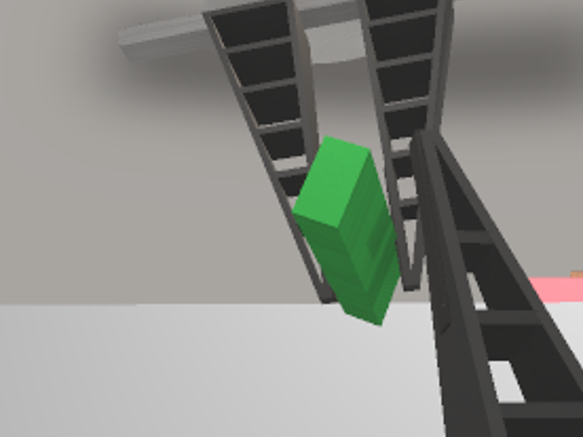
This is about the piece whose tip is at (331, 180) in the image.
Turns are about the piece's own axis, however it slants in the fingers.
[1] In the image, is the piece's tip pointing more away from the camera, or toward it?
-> toward
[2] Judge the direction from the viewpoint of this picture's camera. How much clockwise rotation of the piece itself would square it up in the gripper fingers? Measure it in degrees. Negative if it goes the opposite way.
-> -29
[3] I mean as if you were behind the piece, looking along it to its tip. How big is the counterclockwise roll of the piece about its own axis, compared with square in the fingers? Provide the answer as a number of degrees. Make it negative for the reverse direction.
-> 29
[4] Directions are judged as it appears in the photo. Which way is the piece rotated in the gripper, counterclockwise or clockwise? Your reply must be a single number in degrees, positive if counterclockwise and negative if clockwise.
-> -29
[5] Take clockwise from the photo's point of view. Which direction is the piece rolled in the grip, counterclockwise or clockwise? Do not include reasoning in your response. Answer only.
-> clockwise
